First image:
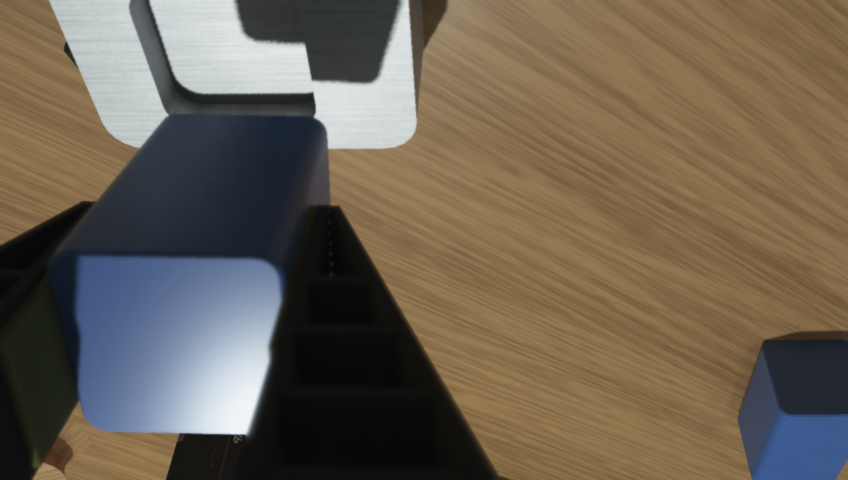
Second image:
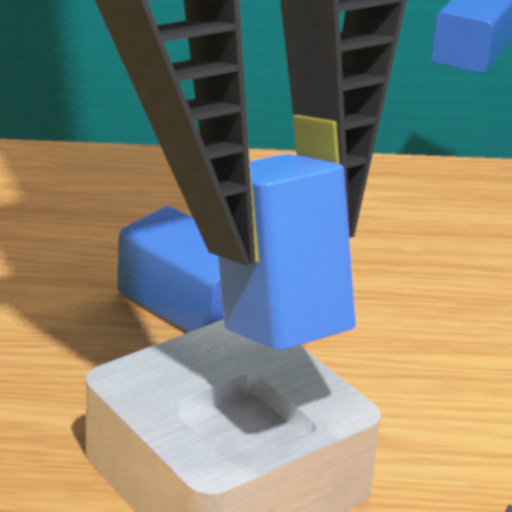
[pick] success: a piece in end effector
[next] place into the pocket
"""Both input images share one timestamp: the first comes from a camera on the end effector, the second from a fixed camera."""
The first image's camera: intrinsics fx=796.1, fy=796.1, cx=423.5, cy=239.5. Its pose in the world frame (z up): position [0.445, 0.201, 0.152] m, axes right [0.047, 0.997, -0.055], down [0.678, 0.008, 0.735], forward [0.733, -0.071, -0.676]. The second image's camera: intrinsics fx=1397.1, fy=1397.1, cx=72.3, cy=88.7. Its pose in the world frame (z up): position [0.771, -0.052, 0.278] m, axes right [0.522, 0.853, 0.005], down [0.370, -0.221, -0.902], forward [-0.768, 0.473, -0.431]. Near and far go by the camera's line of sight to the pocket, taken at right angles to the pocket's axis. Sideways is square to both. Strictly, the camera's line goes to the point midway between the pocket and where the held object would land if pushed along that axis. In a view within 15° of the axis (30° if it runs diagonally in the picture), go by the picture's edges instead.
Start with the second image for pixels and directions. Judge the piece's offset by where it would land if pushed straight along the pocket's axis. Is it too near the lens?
No
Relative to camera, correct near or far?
Near
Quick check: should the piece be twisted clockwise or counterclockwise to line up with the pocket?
counterclockwise
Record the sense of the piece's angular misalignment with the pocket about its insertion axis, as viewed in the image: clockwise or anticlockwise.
clockwise
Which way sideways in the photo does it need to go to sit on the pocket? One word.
left
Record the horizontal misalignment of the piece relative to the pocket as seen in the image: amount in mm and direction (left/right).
10.4 mm right
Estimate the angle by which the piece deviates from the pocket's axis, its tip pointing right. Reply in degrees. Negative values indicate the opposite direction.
9
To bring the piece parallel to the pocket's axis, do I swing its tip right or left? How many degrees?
9 degrees left
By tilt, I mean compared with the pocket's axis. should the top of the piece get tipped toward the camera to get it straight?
yes
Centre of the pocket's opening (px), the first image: [227, 62]
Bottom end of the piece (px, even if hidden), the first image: [250, 190]
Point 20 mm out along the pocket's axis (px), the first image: [201, 130]
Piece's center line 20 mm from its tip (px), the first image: [223, 249]
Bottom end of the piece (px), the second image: [289, 328]
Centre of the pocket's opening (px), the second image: [243, 417]
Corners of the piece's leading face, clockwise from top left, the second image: [222, 328], [299, 306], [358, 327], [278, 351]
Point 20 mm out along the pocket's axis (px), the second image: [248, 358]
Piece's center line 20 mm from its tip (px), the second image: [283, 256]
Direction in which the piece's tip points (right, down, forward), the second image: [0.11, 0.98, 0.14]
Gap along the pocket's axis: 29.6 mm
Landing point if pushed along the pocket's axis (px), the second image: [281, 415]
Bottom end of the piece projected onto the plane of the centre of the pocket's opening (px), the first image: [281, 83]
